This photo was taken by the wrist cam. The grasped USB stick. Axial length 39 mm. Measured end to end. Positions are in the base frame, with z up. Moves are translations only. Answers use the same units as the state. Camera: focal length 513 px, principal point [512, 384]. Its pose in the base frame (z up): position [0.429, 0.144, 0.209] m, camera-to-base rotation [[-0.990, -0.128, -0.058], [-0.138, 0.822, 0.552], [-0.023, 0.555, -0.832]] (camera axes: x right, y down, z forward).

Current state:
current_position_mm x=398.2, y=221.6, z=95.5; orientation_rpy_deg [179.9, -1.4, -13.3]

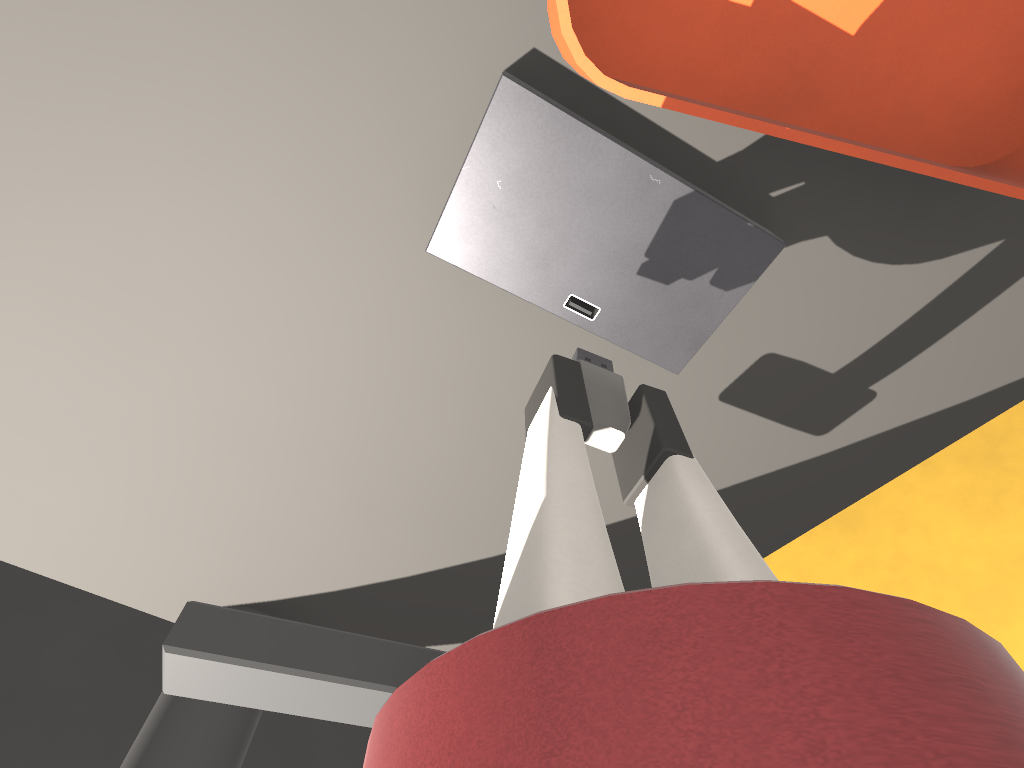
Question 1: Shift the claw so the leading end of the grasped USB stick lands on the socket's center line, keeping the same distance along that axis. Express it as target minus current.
x=-0.6, y=0.5, z=0.0
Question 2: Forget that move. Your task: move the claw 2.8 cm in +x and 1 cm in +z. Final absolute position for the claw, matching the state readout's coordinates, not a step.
x=426.2, y=221.6, z=105.5
